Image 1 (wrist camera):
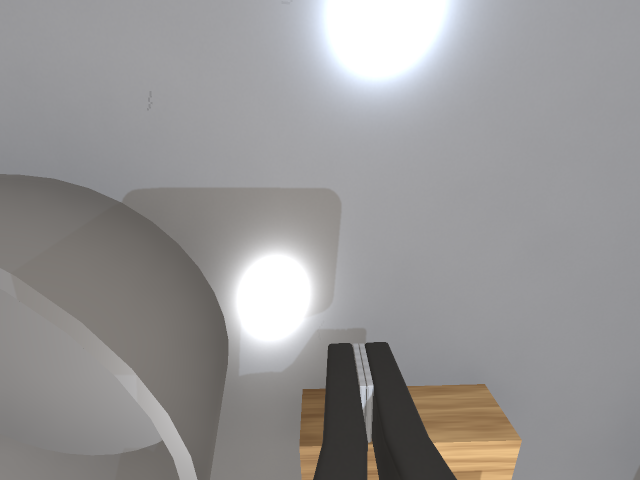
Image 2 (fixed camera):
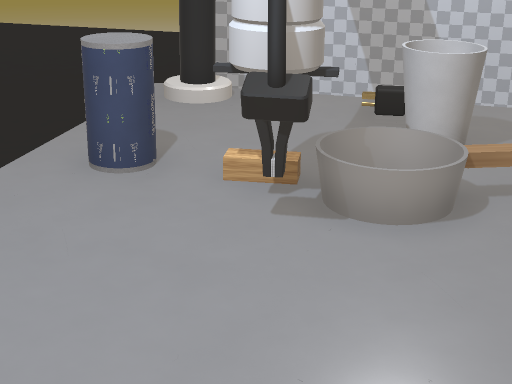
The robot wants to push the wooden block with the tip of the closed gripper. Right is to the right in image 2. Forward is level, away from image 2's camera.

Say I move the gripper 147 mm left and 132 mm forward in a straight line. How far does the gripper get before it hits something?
About 30 mm
